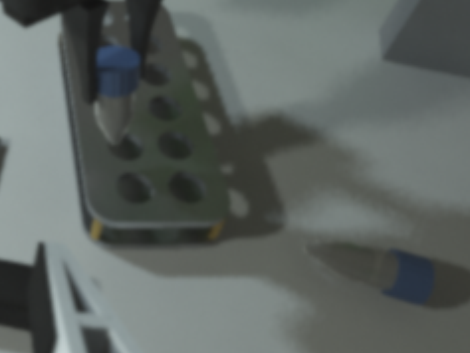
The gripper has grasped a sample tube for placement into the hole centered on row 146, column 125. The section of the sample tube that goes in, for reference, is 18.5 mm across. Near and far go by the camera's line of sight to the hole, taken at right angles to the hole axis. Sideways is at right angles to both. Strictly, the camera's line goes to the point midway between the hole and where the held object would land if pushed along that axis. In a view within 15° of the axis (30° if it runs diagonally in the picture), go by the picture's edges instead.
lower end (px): (114, 141)
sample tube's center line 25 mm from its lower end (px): (114, 103)
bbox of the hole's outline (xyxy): [107, 132, 143, 160]
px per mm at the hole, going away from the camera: 1.4
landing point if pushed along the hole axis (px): (110, 161)
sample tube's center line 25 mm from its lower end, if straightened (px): (121, 110)
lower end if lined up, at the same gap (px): (130, 126)

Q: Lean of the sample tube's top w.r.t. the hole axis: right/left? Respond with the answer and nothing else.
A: left

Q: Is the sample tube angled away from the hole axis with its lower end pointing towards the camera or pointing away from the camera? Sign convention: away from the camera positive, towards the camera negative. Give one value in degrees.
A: -8.7

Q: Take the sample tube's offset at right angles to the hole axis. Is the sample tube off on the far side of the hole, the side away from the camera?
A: No
